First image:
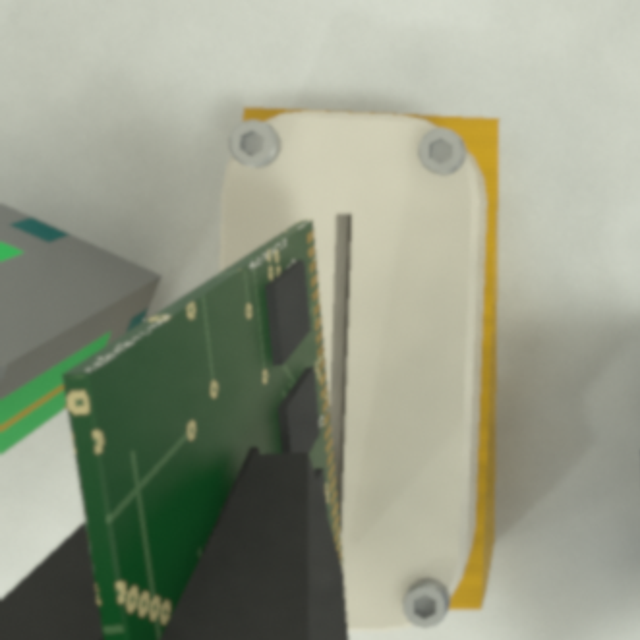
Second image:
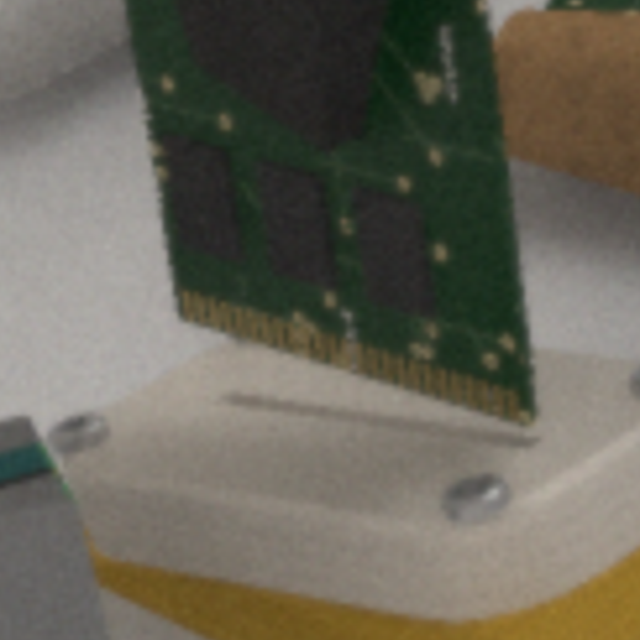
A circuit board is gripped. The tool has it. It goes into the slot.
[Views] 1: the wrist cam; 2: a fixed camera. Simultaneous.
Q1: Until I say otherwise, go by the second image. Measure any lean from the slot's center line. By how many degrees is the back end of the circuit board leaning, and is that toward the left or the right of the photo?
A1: 10°, toward the right.
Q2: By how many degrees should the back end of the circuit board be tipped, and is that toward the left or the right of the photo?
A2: 10°, toward the left.
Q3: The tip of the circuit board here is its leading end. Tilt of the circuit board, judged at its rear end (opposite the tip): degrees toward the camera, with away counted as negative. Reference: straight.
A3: 5°
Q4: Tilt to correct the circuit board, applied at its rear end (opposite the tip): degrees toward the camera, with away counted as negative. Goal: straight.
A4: -5°
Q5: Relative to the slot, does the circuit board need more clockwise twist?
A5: Yes.
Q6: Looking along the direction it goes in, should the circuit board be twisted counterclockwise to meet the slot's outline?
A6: No.
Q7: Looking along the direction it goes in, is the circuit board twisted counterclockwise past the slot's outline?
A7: Yes.
